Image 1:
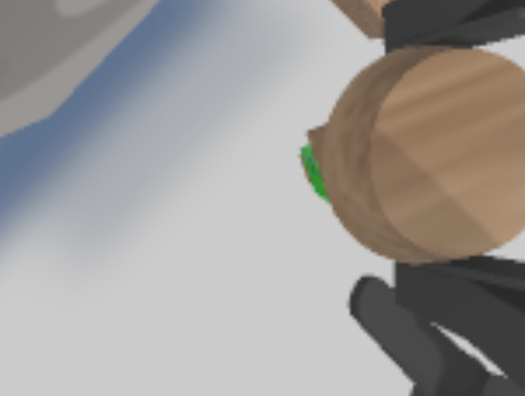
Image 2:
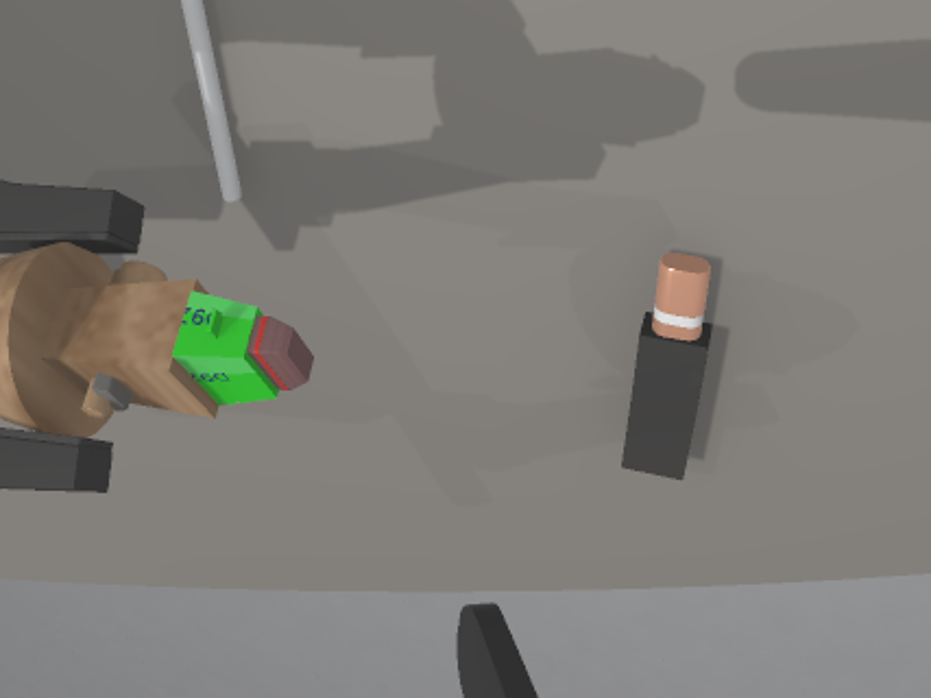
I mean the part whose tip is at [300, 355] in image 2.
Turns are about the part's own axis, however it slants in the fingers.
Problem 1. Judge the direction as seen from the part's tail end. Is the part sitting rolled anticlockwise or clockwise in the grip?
anticlockwise
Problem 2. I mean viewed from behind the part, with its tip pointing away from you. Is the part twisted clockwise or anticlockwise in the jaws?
anticlockwise
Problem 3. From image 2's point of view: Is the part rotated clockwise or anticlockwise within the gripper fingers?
clockwise
